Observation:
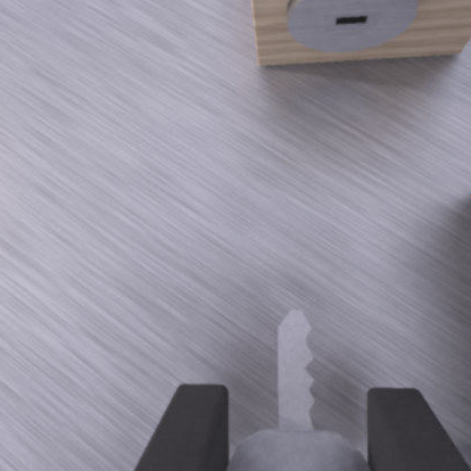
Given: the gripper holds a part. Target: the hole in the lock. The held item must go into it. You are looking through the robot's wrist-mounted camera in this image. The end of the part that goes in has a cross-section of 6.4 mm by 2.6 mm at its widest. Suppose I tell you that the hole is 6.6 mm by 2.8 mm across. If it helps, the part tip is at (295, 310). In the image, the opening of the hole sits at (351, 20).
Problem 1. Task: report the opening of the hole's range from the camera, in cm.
11.5 cm

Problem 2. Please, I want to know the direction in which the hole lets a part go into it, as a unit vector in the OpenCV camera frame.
[-0.03, -0.96, 0.28]

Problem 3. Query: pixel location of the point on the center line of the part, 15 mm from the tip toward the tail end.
(297, 401)

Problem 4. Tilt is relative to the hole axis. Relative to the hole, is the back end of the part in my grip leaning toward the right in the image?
No

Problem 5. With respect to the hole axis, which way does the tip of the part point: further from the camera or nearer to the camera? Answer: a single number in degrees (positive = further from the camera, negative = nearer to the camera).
+4

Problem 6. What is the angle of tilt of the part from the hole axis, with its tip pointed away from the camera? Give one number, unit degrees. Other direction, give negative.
+4

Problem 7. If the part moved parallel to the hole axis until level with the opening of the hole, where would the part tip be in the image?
(280, 22)

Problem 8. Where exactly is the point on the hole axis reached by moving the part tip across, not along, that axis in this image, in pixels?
(379, 308)

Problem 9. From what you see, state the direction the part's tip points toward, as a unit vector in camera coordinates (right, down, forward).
[0.01, -0.94, 0.35]
